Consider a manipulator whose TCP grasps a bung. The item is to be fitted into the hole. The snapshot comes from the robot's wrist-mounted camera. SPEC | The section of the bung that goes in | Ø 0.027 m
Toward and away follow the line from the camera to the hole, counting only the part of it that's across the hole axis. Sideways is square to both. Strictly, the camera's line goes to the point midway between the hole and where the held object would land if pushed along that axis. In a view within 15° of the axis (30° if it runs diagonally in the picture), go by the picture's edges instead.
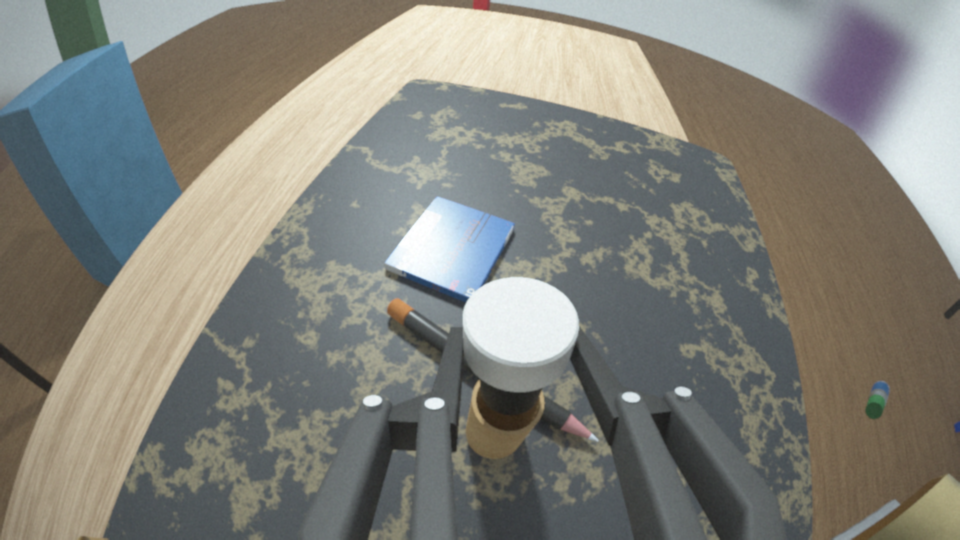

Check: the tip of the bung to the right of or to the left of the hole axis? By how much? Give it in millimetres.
left, 1.4 mm
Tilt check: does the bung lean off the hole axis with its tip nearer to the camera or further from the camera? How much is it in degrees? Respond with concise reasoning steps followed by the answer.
If it were straight, the bung would be seen about 23° from end-on
It's seen about 30° from end-on
Its top leans 30 - 23 = 7° further from the camera, so its tip points nearer to the camera
Answer: nearer, 7°
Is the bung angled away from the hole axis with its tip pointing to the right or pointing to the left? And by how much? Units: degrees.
right, 7°
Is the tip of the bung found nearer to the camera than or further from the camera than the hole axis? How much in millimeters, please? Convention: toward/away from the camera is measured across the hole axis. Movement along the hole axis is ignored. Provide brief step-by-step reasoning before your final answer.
Tip at (510, 388), hole at (508, 400)
Gap along the axis ≈ 4.8 mm
Pushed straight in, it lands at (508, 392)
Its miss has a component of 7.2 px further from the camera
Scale that way ≈ 2.16 px/mm
Offset = 7.2 / 2.16 = 3.3 mm
Answer: further, 3.3 mm
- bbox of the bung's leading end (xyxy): [480, 363, 540, 415]
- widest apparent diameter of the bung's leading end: 60 px
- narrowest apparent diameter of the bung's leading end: 51 px
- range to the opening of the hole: 16.5 cm
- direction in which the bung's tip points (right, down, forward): [-0.02, 0.74, 0.68]
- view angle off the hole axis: 22°
